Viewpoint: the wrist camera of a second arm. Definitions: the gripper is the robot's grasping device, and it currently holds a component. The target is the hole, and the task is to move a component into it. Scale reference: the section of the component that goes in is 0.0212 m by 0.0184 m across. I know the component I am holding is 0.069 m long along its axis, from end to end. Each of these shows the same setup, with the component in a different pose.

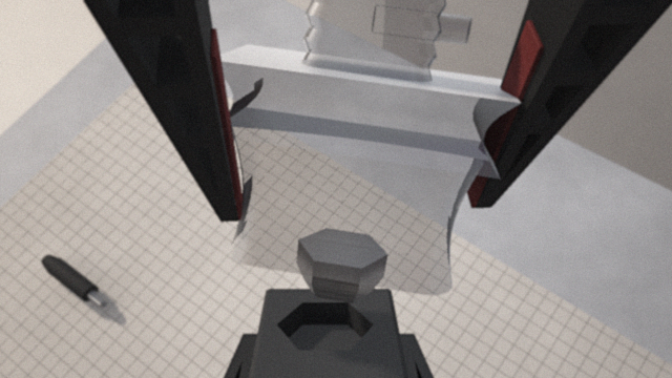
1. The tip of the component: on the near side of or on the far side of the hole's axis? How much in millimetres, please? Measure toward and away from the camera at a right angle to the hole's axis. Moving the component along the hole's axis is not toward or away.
0.2 mm to the near side
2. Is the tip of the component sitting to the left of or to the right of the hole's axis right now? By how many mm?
3.1 mm right
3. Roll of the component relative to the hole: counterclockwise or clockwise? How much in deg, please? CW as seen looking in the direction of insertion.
8° clockwise
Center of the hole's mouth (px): (325, 324)

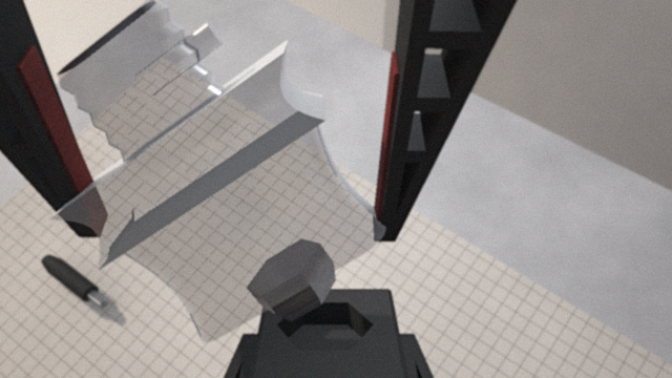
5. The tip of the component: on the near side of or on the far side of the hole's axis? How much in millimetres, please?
0.6 mm to the near side
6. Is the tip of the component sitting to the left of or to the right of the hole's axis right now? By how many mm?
4.5 mm left
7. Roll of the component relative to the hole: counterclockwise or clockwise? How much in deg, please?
2° counterclockwise
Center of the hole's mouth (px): (325, 324)

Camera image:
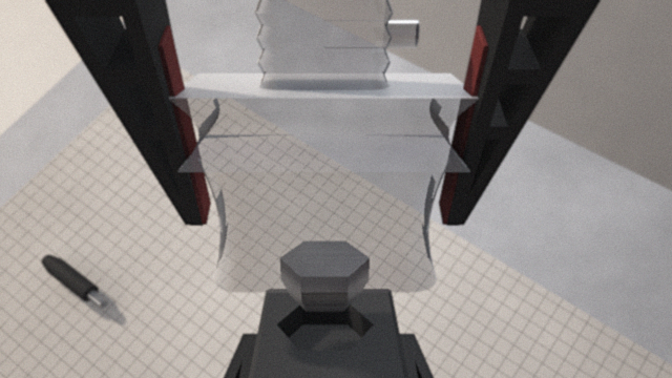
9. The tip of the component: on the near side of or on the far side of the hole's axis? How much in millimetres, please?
0.0 mm
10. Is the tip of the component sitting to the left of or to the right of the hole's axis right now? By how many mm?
0.0 mm
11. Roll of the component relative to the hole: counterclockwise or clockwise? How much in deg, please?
0°
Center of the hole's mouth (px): (325, 324)

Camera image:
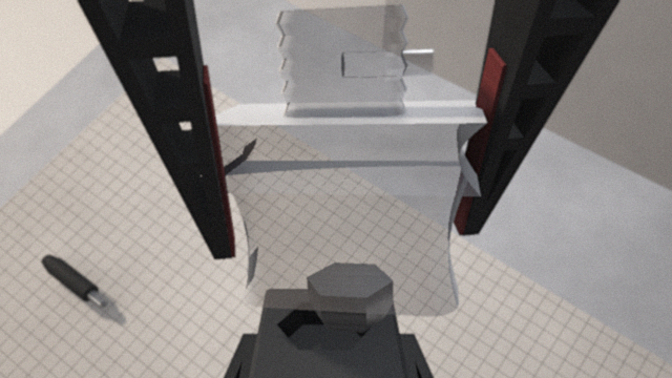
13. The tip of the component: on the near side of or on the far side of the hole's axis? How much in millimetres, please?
0.2 mm to the near side
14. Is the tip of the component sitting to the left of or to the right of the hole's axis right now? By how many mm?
6.4 mm right
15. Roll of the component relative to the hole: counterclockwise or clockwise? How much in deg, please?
11° clockwise
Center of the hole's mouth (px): (325, 324)

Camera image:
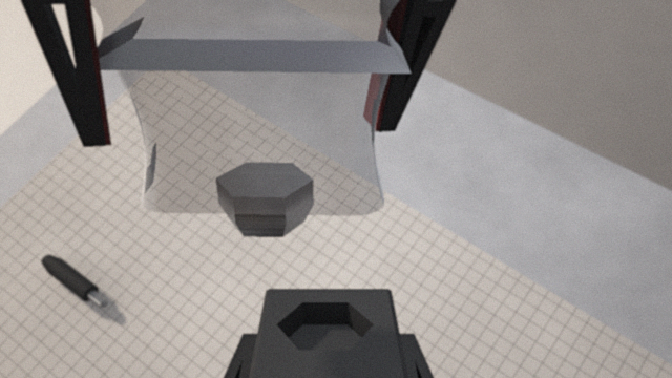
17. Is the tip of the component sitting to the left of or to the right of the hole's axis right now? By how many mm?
13.0 mm left
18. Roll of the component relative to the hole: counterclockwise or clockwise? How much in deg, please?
2° clockwise
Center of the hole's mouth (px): (325, 324)

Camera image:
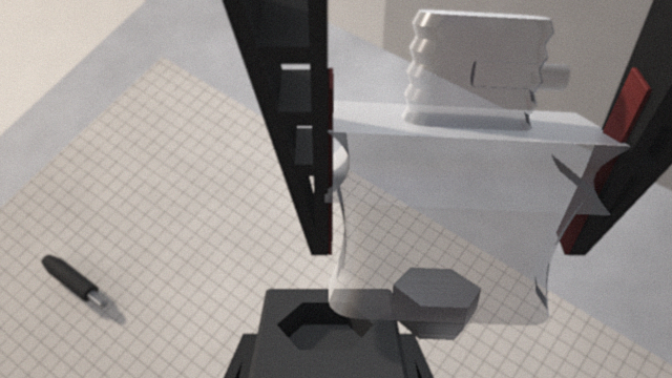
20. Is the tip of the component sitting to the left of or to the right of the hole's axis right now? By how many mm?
26.5 mm right
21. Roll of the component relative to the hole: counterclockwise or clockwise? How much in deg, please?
0°
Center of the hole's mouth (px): (325, 324)

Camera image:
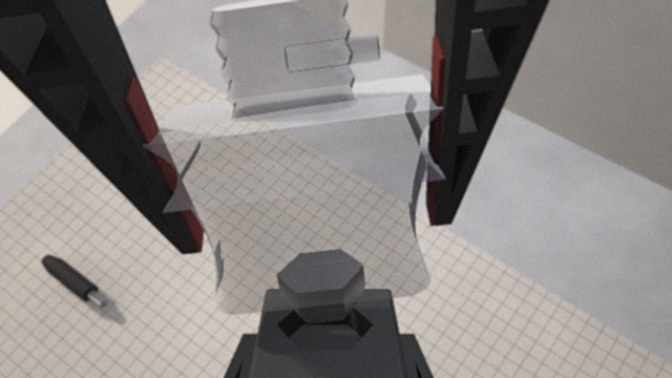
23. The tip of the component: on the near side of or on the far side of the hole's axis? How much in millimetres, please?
1.9 mm to the far side
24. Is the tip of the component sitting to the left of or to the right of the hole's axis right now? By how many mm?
0.0 mm
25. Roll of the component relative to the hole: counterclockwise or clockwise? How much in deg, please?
0°
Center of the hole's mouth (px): (325, 324)

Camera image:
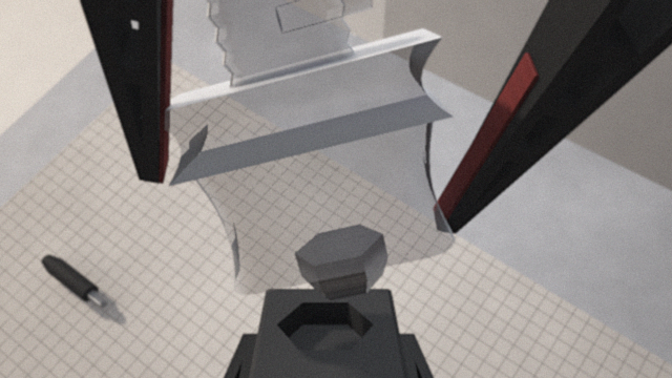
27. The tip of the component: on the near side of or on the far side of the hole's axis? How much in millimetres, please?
0.5 mm to the near side
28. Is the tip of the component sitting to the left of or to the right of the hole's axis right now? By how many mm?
5.7 mm right
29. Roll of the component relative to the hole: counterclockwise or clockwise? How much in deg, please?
2° clockwise
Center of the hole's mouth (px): (325, 324)
